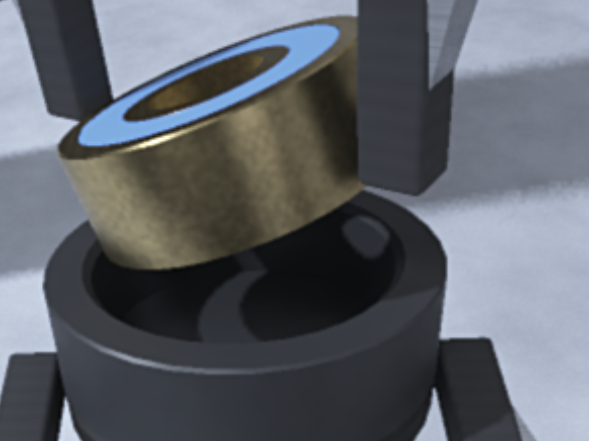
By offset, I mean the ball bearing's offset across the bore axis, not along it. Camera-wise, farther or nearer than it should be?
Farther
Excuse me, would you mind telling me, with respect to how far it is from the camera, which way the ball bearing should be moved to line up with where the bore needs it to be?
Nearer the camera
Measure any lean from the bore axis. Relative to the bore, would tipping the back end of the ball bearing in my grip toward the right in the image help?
Yes
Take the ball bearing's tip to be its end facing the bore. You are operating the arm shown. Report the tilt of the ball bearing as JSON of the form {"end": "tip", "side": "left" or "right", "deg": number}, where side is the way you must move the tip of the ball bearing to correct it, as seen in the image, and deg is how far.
{"end": "tip", "side": "left", "deg": 17}
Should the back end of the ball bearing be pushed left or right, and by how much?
Right, 17°
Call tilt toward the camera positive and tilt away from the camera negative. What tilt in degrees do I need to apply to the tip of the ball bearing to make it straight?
-5°
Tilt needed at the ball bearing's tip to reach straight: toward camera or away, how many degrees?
Away, 5°
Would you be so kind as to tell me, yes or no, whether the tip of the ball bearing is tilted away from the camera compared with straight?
No
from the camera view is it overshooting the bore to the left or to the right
to the right
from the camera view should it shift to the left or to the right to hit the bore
to the left
